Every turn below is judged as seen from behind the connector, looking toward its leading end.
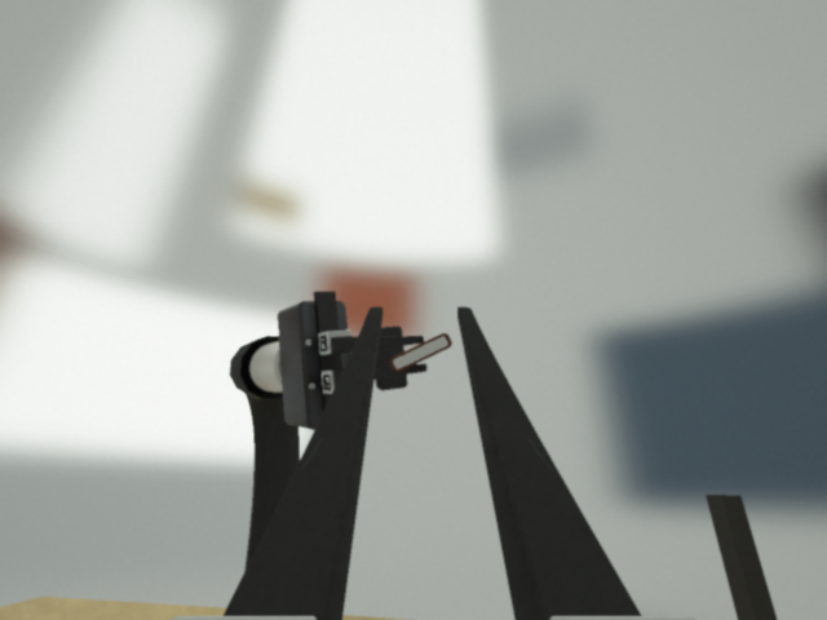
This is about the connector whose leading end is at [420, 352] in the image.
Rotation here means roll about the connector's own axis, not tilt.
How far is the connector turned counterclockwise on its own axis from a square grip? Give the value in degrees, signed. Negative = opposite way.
-19
